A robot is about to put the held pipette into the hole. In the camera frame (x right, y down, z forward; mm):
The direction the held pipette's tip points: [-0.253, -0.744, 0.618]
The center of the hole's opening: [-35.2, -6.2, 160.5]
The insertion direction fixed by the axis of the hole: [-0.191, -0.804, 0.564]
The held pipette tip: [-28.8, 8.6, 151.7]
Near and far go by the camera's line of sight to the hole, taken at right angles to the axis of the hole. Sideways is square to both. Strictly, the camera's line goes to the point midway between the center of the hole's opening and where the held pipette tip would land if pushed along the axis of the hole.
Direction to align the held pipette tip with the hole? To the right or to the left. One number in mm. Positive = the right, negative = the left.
-3.2
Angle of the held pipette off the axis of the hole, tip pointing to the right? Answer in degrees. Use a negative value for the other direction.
-3
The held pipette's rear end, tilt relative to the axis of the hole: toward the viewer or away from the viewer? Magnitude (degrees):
toward, 5°
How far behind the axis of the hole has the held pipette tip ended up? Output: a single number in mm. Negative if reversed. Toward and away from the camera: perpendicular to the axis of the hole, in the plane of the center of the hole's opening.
0.9
